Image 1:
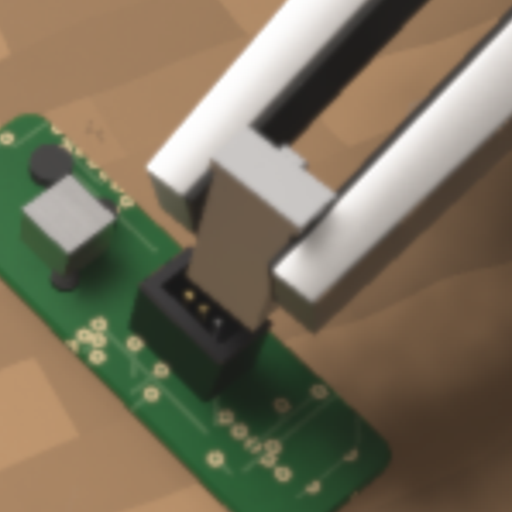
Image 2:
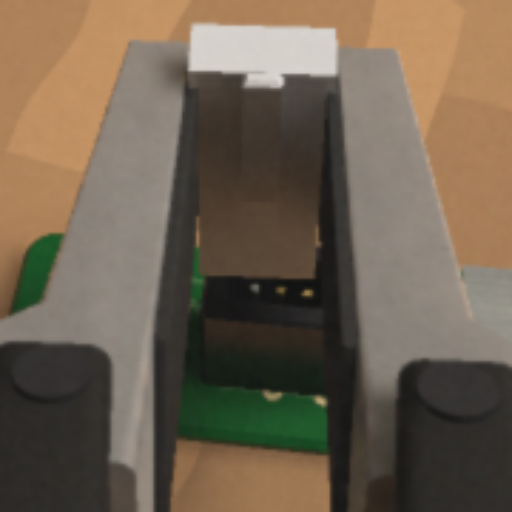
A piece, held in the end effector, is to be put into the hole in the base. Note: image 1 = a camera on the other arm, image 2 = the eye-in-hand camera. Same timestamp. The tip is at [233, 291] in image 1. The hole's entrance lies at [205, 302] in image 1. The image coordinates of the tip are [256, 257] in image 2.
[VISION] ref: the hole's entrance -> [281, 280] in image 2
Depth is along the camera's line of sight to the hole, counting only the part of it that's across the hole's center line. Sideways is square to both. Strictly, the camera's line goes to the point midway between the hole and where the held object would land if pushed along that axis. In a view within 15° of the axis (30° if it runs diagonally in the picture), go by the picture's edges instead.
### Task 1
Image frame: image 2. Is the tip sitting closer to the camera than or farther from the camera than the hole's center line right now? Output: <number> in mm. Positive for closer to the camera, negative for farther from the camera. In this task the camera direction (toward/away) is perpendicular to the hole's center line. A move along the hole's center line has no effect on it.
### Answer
1.0

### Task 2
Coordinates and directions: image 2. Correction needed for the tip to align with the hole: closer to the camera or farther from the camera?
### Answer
farther

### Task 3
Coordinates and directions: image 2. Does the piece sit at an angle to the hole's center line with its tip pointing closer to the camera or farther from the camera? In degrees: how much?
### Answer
closer, 2°

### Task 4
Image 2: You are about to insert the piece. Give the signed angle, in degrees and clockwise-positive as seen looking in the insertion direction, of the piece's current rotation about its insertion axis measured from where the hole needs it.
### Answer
-4°

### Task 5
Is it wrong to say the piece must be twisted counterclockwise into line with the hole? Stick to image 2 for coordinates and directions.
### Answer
Yes

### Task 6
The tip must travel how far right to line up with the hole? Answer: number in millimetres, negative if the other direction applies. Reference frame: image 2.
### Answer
2.4

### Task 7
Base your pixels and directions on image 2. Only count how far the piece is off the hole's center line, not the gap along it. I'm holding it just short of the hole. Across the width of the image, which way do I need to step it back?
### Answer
To the right.
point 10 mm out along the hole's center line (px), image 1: [220, 262]
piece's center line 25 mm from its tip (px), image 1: [270, 182]
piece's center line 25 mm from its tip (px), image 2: [262, 62]
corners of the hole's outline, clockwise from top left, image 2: [227, 252], [340, 263], [337, 310], [222, 299]
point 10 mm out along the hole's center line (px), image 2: [284, 215]
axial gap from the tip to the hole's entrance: 4.9 mm
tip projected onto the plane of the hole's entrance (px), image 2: [256, 288]
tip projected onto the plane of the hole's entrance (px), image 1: [225, 310]

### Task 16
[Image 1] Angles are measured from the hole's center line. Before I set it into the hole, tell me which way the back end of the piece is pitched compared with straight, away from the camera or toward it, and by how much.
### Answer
Toward the camera by 2°

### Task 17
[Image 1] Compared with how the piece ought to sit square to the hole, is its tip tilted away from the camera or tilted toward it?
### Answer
Away from the camera
